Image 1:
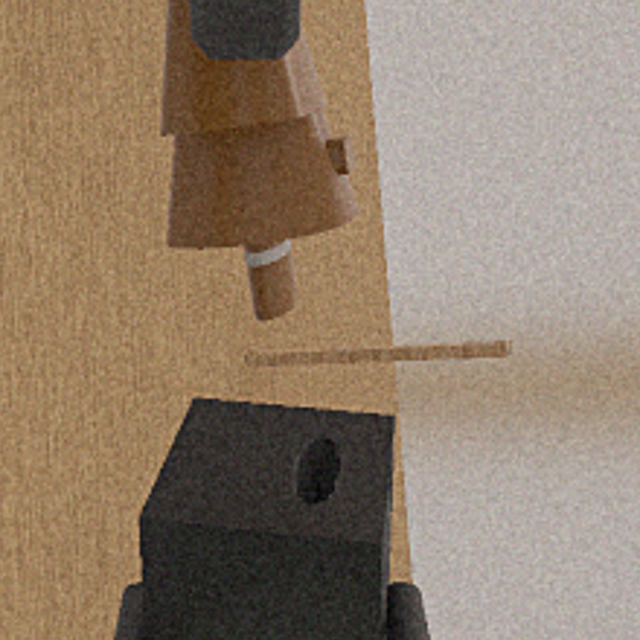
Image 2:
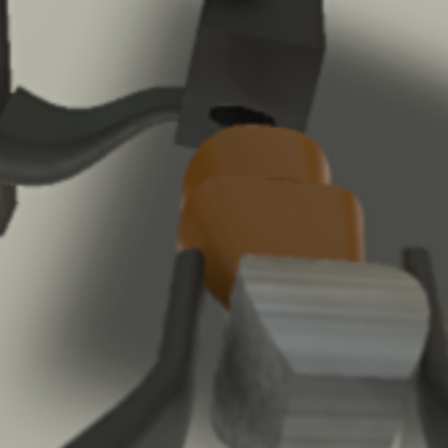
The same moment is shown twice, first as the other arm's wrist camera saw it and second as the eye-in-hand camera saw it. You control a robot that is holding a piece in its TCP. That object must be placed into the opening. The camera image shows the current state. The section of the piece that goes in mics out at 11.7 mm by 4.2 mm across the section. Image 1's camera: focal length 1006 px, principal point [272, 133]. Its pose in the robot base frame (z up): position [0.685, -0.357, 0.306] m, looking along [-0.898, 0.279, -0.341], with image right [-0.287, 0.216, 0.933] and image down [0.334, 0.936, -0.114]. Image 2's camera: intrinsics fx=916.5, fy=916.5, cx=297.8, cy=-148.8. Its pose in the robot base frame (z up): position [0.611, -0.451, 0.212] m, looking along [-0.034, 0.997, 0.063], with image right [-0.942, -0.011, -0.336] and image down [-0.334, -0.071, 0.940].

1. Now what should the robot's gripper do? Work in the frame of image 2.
Tilt the piece's tail end 12.5° left and 8.9° farther from the camera, pivoting on its leading end. Shift the piece 1.3 mm left and 4.5 mm farther from the camera. Then guide it straight in.

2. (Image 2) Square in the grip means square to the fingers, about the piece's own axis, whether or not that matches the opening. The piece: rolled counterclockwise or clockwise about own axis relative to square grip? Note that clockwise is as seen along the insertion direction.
Clockwise
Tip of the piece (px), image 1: [276, 306]
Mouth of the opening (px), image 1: [318, 467]
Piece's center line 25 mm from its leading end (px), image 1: [242, 67]
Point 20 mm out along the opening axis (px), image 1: [320, 297]
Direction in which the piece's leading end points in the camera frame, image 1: [0.14, 0.99, 0.06]
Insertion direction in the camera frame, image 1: [0.00, 0.96, 0.28]
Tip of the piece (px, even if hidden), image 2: [246, 160]
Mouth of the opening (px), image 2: [242, 119]
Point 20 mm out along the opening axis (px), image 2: [234, 191]
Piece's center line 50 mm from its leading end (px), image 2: [330, 386]
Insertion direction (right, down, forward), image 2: [0.00, -0.28, 0.96]
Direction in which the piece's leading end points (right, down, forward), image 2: [-0.23, -0.15, 0.96]
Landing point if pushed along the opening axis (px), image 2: [251, 97]
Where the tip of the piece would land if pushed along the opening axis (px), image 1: [276, 458]
